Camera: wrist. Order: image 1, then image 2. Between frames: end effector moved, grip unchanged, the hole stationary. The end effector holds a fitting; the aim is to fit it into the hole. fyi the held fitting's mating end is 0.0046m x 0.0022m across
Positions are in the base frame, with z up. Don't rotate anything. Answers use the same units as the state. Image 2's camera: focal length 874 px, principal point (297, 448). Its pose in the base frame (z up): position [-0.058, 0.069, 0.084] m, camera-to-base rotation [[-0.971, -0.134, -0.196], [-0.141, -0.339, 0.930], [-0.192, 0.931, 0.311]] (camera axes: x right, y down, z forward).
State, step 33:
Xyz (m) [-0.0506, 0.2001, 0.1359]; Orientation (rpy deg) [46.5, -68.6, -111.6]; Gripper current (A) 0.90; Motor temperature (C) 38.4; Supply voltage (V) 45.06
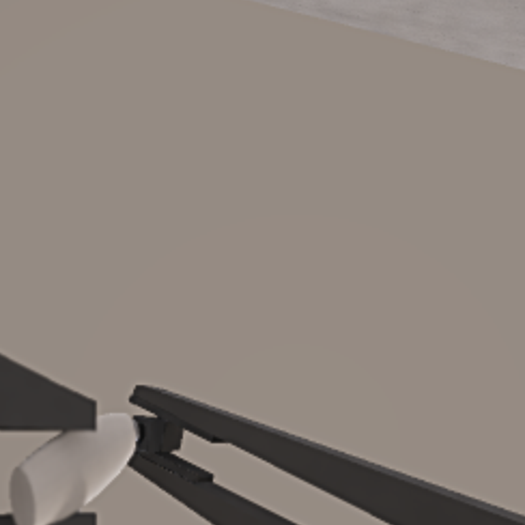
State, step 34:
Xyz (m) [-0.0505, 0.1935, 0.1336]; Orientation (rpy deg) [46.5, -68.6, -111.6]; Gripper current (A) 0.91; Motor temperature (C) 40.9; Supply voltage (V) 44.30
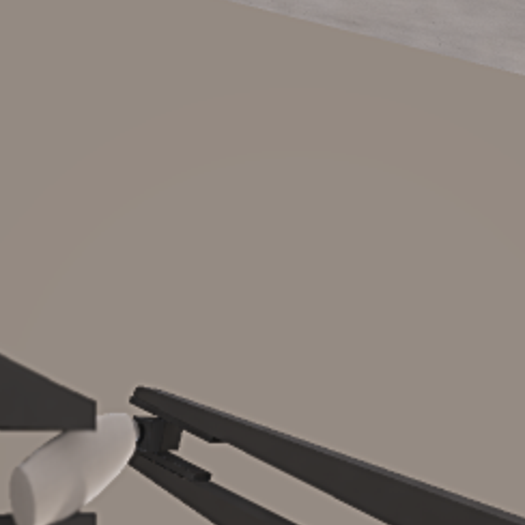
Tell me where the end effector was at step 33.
[-0.0506, 0.2001, 0.1359]
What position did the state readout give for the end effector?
[-0.0505, 0.1935, 0.1336]
